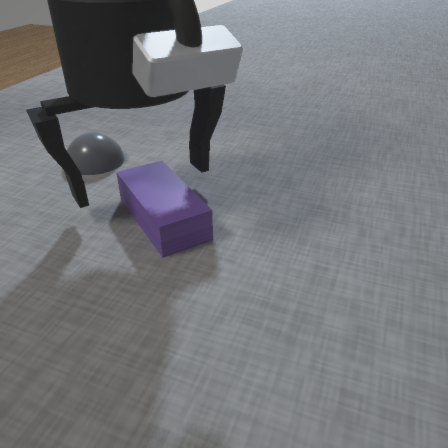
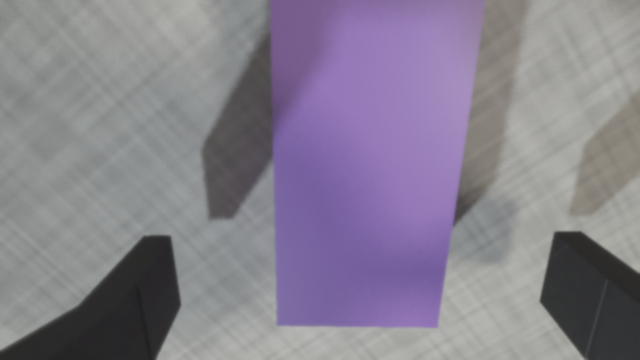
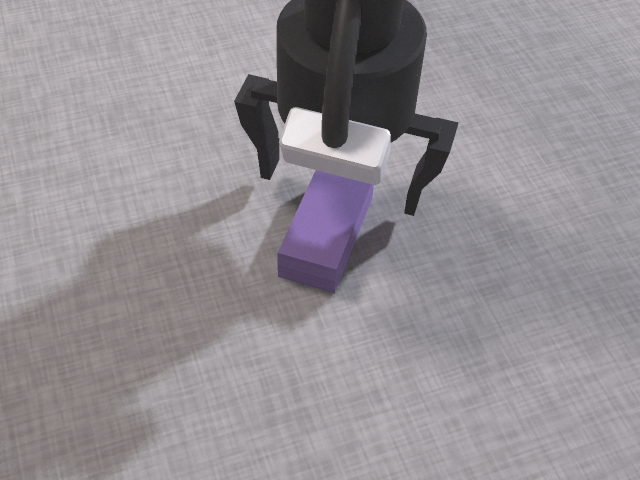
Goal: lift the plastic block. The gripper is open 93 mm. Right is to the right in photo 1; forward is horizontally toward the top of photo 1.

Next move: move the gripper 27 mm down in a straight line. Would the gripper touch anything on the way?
Yes.
